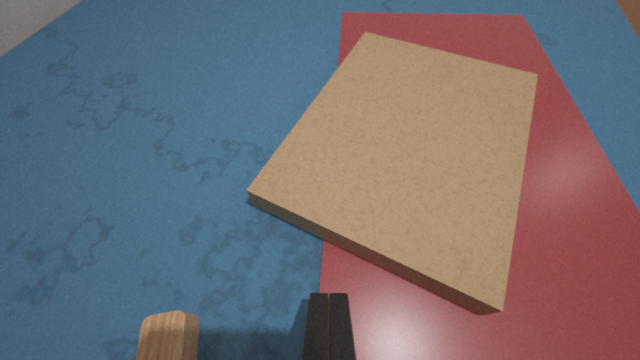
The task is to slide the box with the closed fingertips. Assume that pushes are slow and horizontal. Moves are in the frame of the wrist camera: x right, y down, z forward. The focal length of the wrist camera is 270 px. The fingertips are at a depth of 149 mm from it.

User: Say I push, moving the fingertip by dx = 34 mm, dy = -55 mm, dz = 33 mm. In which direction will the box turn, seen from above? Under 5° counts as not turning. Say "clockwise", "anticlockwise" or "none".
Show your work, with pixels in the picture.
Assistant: The push goes from (328, 307) to (378, 202).
In the picture, it goes mostly up.
The center of mass is at (407, 134). Projected to the push's height, it's at (409, 130).
The push's line passes through the center of mass.
Pushing up, through the center of mass, slides it with almost no turn.
Answer: none
